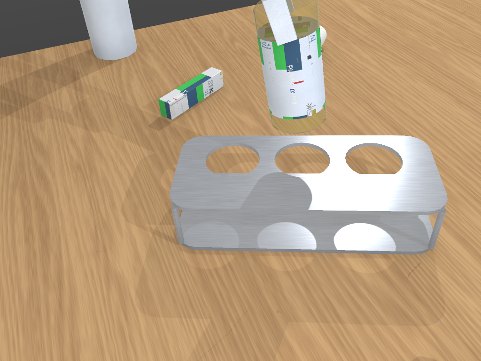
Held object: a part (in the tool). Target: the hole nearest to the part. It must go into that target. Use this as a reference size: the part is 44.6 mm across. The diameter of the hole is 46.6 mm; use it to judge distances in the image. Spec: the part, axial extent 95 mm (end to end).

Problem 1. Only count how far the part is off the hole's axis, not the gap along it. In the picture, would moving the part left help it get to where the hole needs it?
No
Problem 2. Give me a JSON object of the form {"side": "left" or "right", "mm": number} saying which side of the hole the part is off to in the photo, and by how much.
{"side": "left", "mm": 4}
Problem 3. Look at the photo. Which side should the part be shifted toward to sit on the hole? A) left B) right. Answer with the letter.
B
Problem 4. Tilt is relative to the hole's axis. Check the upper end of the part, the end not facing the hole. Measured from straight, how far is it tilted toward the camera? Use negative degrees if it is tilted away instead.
-2°
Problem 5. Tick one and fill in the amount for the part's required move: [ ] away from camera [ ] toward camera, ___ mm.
Toward camera, 7 mm
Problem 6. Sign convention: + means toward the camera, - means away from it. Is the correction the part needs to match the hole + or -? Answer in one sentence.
The correction is +.
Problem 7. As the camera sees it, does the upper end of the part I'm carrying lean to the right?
No
